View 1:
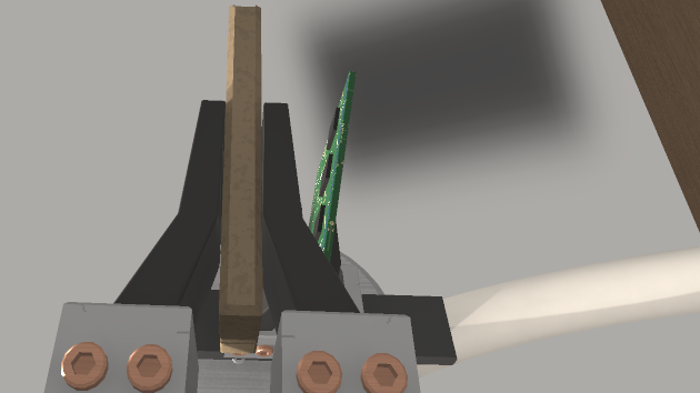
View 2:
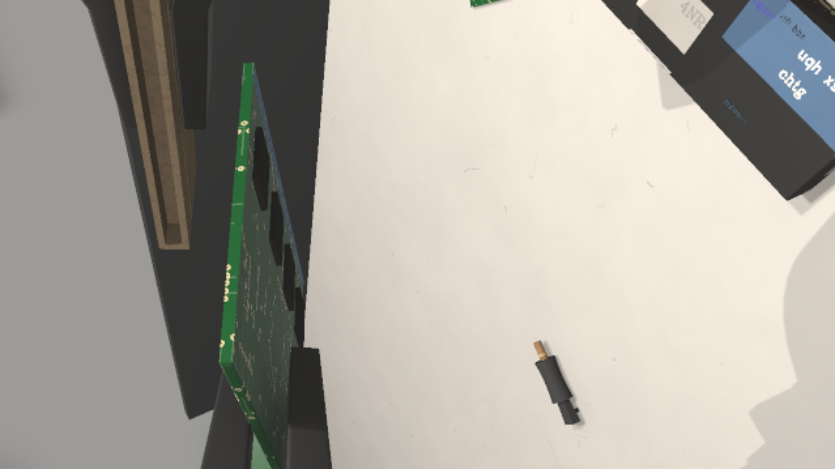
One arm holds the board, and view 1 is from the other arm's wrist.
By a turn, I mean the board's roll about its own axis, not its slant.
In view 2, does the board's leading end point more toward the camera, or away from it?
away
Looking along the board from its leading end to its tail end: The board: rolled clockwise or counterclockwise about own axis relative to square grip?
clockwise
